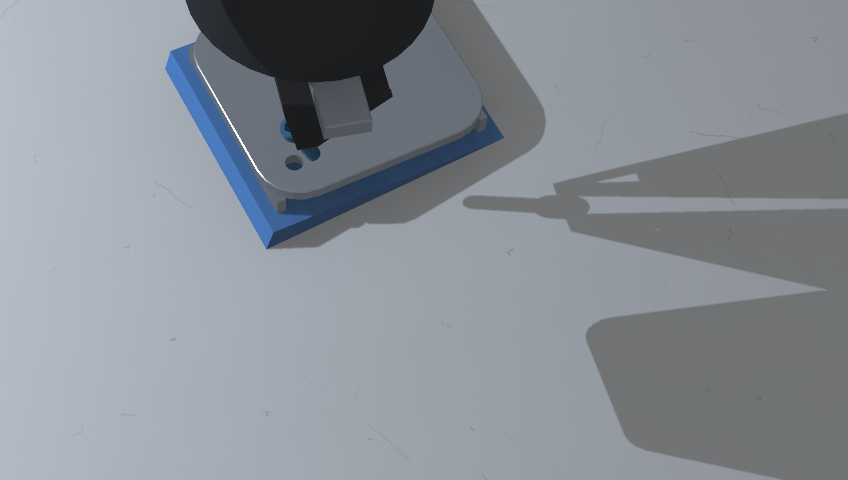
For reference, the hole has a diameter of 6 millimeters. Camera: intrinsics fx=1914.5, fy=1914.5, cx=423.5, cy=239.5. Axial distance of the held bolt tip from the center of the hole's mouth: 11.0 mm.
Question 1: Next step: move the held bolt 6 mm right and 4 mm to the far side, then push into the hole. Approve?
Not yet. That move goes the wrong way. Swing the held bolt's tail end 22° right and 7° to the far side, pivoting on its leading end. Shift the held bolt 6 mm left and 4 mm to the far side. Then slide it straight in.
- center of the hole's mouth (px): (294,162)
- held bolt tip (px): (313,154)
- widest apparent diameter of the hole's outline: 18 px
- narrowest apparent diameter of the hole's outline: 15 px
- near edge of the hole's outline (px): (293,170)
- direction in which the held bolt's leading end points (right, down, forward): [0.30, 0.39, 0.87]
